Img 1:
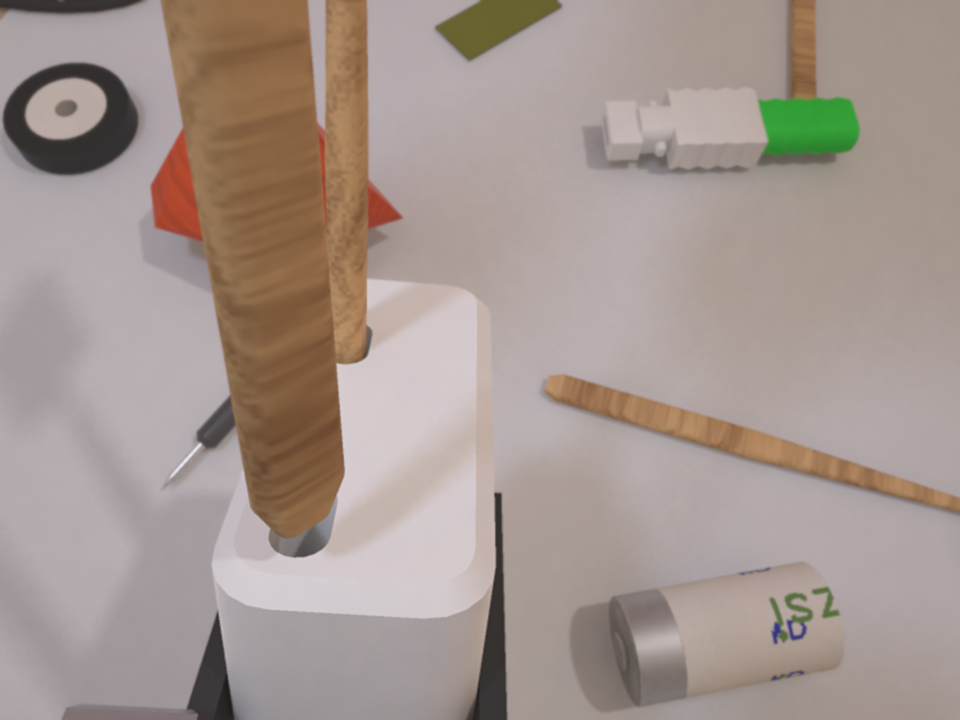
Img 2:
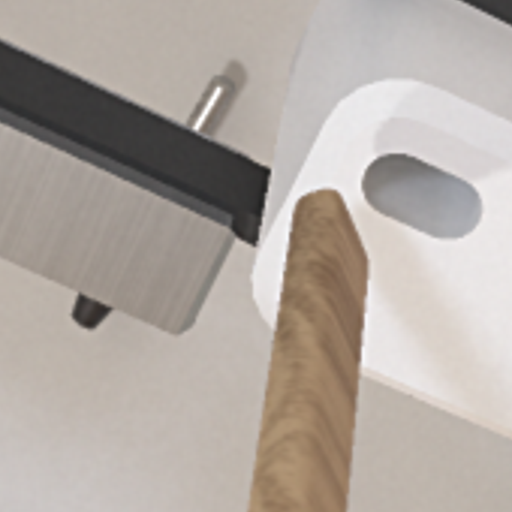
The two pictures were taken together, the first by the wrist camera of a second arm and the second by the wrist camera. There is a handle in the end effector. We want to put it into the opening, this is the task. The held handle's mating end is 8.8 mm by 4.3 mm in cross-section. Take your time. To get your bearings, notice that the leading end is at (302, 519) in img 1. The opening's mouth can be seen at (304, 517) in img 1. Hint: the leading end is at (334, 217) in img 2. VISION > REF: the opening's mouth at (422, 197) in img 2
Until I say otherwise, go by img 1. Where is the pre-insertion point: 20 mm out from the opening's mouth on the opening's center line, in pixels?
(296, 352)

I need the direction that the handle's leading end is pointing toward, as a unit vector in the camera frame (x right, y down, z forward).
[-0.04, 0.82, 0.57]

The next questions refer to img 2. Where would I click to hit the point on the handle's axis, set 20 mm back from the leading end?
(319, 341)

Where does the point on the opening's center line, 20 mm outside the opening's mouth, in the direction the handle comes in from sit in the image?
(411, 326)

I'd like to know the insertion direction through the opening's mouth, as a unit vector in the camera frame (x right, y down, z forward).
[0.00, -0.64, 0.77]

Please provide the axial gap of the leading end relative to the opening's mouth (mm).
6.9 mm

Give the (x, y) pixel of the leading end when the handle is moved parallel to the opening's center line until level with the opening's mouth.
(340, 175)

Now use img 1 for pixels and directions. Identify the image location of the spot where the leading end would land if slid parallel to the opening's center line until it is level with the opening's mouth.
(305, 572)

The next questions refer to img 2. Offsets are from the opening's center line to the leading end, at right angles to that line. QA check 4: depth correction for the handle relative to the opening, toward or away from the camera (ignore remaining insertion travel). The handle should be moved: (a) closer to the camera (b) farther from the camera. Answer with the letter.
b

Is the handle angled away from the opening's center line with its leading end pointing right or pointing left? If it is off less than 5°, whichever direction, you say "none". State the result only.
none

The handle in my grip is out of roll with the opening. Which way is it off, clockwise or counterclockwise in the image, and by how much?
Clockwise, by 43.7°.

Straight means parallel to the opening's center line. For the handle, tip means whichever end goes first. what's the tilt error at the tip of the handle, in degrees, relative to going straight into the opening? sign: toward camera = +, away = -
-2.9°

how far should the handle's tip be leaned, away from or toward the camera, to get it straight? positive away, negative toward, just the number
-2.9°

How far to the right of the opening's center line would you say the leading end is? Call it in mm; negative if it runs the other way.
-6.9
